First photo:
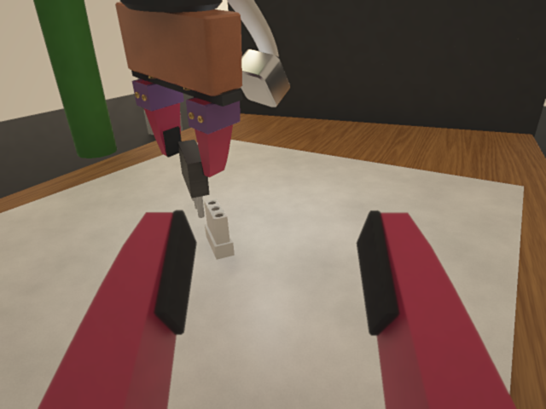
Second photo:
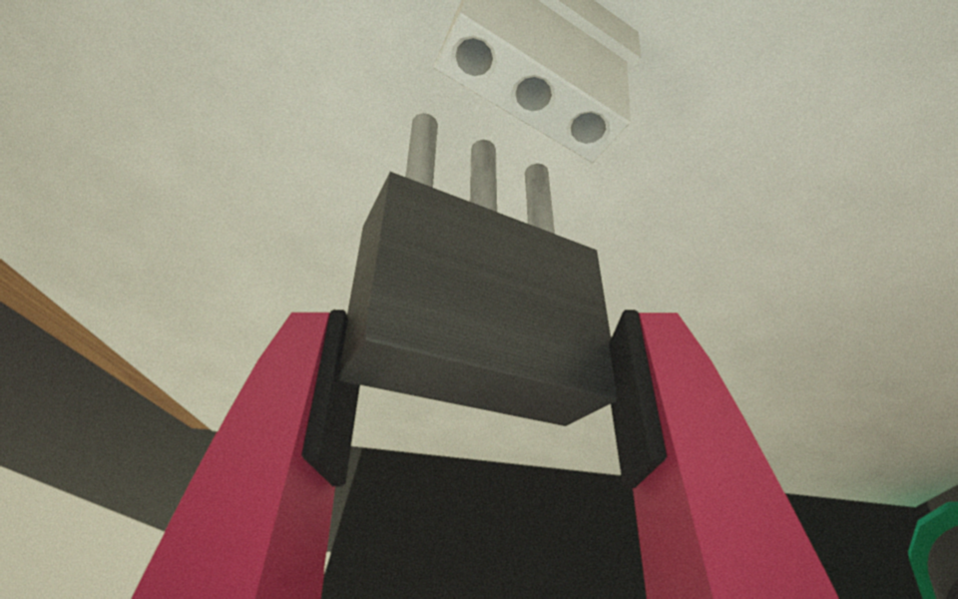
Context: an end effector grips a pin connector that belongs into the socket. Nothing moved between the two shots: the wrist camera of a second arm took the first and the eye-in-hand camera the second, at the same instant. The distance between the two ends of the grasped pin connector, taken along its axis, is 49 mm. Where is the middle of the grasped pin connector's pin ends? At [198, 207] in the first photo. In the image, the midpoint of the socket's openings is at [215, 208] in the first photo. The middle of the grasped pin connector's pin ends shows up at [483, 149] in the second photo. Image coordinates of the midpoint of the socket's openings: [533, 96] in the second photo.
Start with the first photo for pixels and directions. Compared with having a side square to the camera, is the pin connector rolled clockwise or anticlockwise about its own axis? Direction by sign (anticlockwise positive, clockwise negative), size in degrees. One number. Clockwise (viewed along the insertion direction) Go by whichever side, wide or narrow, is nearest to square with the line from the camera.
8
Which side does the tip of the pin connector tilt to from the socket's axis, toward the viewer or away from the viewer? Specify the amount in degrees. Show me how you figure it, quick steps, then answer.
If it were straight, the pin connector would be seen about 64° from end-on
It's seen about 55° from end-on
Its back end leans 64 - 55 = 9° toward the viewer, so its tip points away from the viewer
Answer: Away, 9°
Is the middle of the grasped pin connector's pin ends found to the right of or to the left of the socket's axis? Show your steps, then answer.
Tip at [198, 207], socket at [215, 208]
Gap along the axis ≈ 2.5 mm
Pushed straight in, it lands at [198, 210]
Its miss has a component of 16.8 px to the left
Scale that way ≈ 1.29 px/mm
Offset = 16.8 / 1.29 = 13.0 mm
Answer: Left
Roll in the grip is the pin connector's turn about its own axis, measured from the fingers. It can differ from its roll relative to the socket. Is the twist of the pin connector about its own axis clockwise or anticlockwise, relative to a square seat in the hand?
Clockwise
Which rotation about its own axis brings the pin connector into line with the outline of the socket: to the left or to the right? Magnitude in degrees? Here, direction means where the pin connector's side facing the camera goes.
0°
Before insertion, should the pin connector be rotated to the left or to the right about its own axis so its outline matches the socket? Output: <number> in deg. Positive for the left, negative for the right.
0
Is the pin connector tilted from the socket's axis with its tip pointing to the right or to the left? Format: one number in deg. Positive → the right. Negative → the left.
-1
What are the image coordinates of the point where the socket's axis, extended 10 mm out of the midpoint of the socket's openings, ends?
[213, 197]
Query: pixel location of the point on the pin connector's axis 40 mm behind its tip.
[192, 162]
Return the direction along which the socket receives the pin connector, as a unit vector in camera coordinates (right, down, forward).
[0.04, 0.90, 0.44]
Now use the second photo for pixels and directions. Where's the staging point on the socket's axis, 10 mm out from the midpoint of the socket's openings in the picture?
[528, 129]
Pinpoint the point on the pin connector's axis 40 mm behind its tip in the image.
[483, 333]
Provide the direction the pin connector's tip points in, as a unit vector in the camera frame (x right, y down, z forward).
[0.01, -0.83, 0.55]
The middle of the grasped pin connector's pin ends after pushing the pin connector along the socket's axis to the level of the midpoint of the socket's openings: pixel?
[485, 141]
